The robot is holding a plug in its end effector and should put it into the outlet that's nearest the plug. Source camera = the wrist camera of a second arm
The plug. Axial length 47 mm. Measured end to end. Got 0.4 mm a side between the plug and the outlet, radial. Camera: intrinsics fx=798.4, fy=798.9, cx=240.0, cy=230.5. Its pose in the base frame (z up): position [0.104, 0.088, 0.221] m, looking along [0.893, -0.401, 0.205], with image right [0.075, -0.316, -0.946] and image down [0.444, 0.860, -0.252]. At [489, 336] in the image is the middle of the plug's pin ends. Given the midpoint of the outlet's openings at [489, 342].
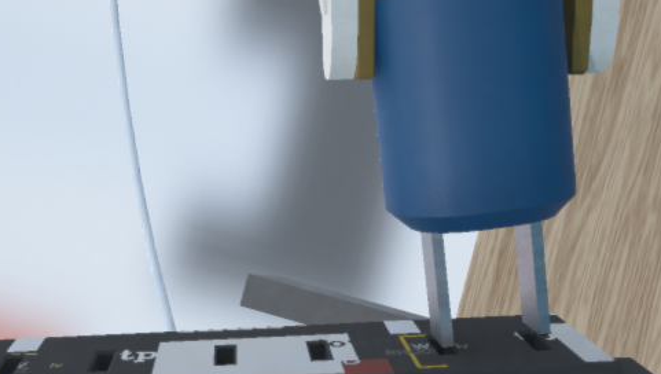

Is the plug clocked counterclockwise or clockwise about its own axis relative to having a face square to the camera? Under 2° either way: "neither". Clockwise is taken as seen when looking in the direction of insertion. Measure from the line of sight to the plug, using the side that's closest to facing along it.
counterclockwise
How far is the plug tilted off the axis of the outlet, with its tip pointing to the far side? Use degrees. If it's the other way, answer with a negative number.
-1.1
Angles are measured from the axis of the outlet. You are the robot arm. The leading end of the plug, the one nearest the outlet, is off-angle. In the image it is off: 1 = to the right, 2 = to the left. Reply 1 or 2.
1
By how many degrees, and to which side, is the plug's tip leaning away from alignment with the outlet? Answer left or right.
5.8 degrees, right
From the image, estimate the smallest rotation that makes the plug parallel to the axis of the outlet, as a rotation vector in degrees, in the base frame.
[4, -4, -1]
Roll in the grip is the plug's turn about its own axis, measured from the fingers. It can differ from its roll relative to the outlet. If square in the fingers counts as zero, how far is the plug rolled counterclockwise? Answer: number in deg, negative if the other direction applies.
-0.2
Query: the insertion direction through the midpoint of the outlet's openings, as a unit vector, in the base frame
[0.62, 0.75, -0.25]
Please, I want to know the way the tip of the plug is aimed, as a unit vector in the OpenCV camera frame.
[0.14, 0.98, 0.15]
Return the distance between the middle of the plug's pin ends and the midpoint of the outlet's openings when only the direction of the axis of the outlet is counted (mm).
1
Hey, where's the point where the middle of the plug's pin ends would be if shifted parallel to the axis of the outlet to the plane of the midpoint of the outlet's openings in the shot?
[489, 342]
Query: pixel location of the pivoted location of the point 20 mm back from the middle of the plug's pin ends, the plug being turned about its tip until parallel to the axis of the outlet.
[492, 189]
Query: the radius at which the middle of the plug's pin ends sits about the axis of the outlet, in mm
0
